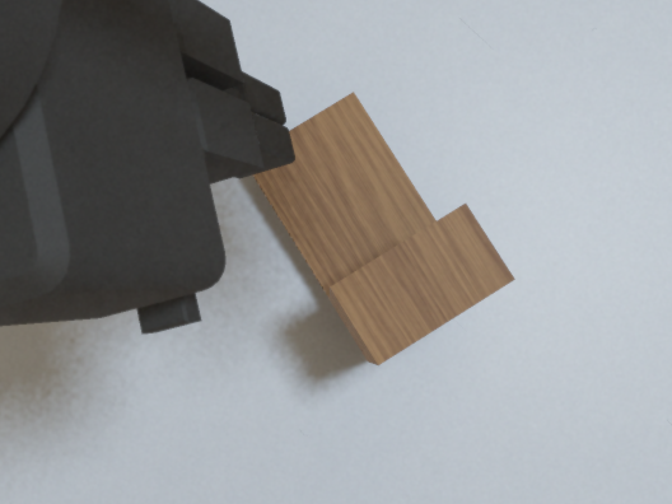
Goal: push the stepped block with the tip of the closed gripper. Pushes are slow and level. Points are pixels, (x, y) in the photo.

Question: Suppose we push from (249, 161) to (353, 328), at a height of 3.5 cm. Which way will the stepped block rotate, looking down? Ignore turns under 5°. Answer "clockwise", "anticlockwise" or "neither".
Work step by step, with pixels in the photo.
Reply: In the photo, it goes mostly down.
The center of mass is at (388, 260).
The push's line passes left of the center of mass.
Pushing down, left of the center of mass, turns it counterclockwise.
Answer: anticlockwise
